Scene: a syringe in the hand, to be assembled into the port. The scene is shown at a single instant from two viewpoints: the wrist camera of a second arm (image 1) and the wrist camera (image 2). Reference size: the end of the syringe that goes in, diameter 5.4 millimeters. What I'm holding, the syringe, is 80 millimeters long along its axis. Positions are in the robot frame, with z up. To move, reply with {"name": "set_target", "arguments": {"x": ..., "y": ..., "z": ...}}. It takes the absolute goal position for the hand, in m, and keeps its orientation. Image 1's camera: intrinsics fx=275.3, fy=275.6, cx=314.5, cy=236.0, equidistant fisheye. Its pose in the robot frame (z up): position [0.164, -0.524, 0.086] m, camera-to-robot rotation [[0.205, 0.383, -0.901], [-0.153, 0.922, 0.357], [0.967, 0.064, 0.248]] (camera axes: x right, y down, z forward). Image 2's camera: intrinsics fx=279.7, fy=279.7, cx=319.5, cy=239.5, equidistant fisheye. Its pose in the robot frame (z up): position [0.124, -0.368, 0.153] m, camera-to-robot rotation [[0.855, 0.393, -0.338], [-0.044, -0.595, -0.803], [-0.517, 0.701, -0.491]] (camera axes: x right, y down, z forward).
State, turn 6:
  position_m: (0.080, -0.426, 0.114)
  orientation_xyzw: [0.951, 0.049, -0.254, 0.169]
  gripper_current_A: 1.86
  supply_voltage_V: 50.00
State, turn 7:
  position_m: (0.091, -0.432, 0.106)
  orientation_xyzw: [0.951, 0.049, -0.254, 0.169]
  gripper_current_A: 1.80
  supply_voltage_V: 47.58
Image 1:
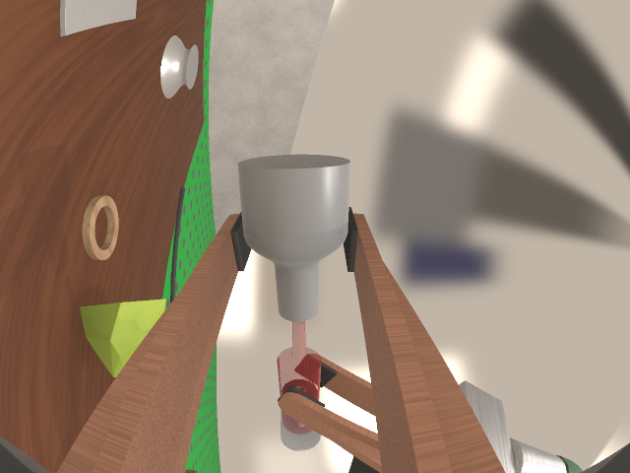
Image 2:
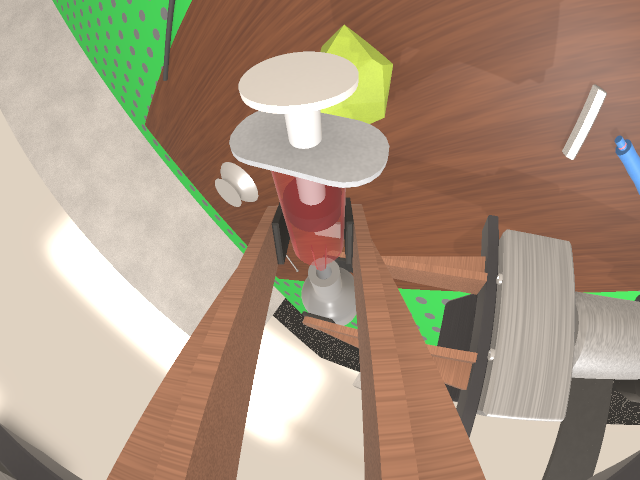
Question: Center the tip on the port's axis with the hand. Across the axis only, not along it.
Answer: {"name": "set_target", "arguments": {"x": 0.092, "y": -0.432, "z": 0.106}}
